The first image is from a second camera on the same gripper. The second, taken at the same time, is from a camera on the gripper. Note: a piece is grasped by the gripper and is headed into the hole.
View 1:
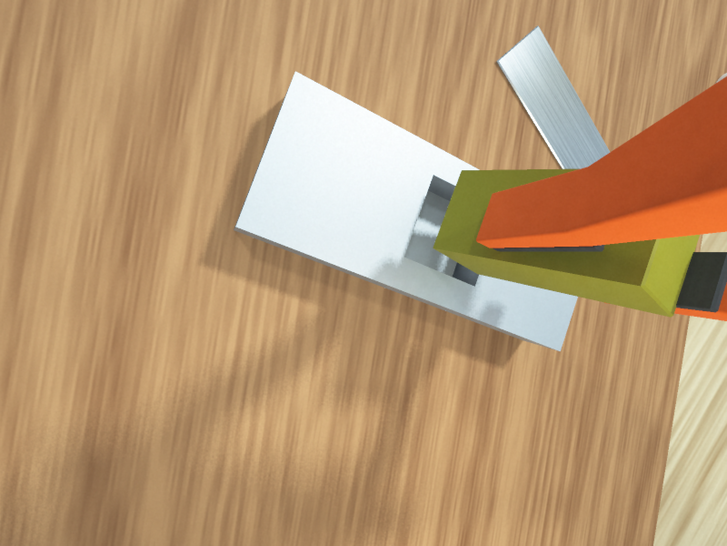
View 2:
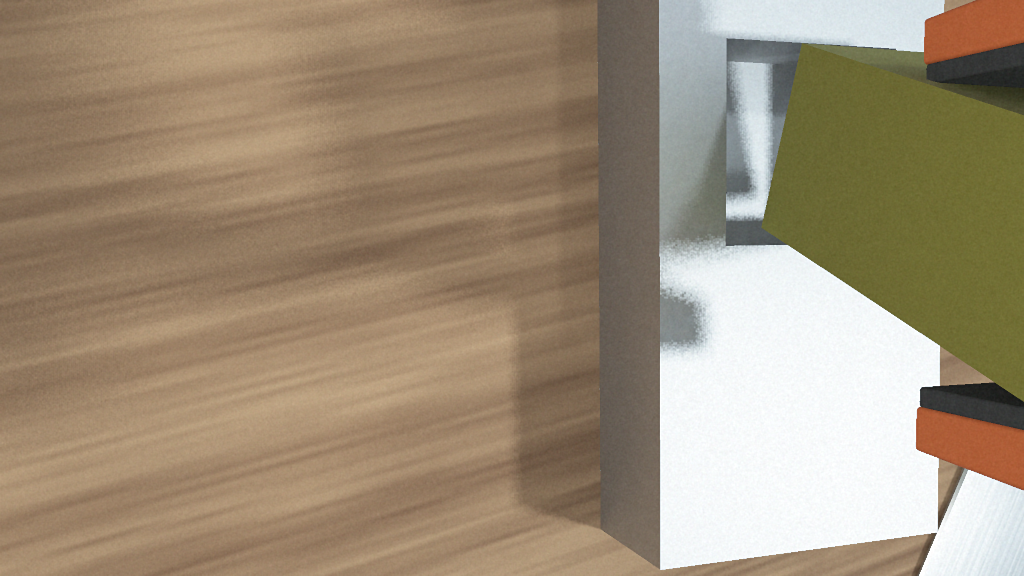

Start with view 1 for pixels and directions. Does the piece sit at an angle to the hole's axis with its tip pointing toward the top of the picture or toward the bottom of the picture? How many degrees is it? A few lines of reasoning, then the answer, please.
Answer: Tip at (468, 225)
50 mm back along its center line: (670, 247)
If it were straight, that would be at (627, 208)
The difference has a component of 44.9 px toward the bottom of the picture
At about 5.29 px/mm, that's 44.9 / 5.29 = 8.5 mm
Its rear end leans asin(8.5 / 50) = 10° that way, so its tip points toward the top of the picture
=> up, 10 degrees
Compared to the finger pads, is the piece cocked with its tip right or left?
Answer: left
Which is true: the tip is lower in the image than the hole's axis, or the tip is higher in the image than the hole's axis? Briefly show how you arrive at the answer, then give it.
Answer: Tip at (468, 225), hole at (454, 232)
Gap along the axis ≈ 6.4 mm
Pushed straight in, it lands at (456, 226)
Its miss has a component of 5.6 px toward the top of the picture
Scale that way ≈ 3.26 px/mm
Offset = 5.6 / 3.26 = 1.7 mm
=> higher
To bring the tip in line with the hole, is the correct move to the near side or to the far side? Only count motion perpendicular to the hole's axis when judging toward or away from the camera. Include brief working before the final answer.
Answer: View 1: tip at (468, 225), hole at (454, 232)
View 2: tip at (857, 140), hole at (813, 144)
Let g be the gap along the axis, d the offset away from view 1's camera, and s the offset downward in view 1
s ≈ -1.7 mm
In view 1 it looks 4.1 mm out along the axis: 0.53 g + 0.85 d + 0.01 s = 4.1
In view 2 it looks 0.3 mm across the axis (down is positive): 0.95 d + 0.32 s = 0.3
Solving: g = 6.3 mm, d = 0.9 mm
=> near side
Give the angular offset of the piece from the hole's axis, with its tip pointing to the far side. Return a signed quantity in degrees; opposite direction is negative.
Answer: -18
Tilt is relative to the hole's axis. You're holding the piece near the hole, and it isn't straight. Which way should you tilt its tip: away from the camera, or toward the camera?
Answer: away
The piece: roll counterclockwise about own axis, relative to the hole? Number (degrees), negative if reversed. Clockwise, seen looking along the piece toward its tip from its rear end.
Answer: -1
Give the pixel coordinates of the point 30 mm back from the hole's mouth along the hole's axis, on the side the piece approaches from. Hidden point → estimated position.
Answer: (522, 226)
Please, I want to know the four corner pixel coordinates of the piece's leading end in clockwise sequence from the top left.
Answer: (460, 172), (500, 205), (476, 272), (433, 246)
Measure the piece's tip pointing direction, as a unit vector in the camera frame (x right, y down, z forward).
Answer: [-0.61, -0.18, 0.77]
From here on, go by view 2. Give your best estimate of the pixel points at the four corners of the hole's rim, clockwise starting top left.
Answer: (726, 38), (896, 48), (894, 243), (726, 245)
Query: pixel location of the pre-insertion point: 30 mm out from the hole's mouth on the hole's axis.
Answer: (991, 118)
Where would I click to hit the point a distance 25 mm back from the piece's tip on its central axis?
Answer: (1000, 204)
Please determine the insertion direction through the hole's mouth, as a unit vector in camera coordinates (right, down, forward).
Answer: [-0.33, -0.05, 0.94]
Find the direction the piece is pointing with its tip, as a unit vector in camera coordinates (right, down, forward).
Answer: [-0.30, -0.39, 0.87]
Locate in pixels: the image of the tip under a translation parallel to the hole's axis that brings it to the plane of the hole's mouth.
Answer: (825, 145)
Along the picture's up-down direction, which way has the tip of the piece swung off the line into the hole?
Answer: Upward
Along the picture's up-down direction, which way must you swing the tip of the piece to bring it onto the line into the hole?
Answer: Downward
